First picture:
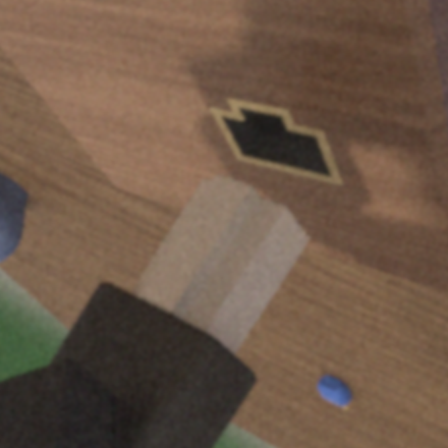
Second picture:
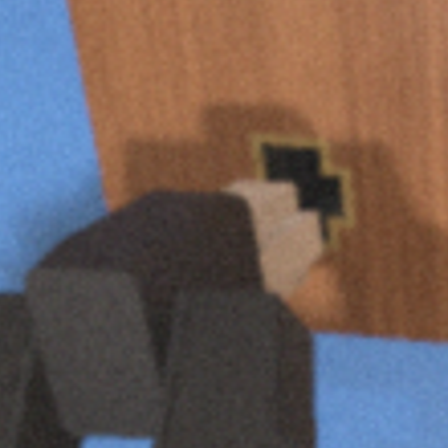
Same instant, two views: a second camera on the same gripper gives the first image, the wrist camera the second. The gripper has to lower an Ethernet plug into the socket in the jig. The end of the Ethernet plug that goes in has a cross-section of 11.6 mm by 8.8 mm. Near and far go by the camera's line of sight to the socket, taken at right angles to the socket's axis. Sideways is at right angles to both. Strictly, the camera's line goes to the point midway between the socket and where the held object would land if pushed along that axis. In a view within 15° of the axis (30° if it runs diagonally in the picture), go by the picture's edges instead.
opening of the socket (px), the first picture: x=276, y=146
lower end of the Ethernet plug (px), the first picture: x=256, y=207
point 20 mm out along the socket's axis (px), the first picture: x=180, y=304
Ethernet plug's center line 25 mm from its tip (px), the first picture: x=130, y=403
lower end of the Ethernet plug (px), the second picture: x=274, y=230
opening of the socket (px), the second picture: x=296, y=193
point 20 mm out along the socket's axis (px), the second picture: x=227, y=259
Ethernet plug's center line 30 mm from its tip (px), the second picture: x=138, y=328
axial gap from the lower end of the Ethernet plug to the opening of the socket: 7.1 mm
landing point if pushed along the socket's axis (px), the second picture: x=297, y=208
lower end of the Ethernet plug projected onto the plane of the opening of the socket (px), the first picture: x=291, y=149
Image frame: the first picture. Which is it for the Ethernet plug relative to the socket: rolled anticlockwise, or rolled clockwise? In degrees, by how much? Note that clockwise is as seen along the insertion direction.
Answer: anticlockwise, 4.3°
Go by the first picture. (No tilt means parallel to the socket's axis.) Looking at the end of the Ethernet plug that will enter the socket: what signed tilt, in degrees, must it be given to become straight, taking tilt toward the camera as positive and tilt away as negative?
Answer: -4.4°
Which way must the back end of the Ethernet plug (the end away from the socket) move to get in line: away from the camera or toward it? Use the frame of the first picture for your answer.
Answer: Toward it
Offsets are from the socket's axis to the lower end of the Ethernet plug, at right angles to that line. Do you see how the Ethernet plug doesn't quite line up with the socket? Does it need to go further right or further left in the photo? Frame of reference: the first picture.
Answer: It needs to go further left.
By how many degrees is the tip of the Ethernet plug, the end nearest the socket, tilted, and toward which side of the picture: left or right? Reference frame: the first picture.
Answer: 1.5° to the right
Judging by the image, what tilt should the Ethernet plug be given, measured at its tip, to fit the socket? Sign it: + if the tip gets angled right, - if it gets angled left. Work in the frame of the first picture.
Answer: -1.5°
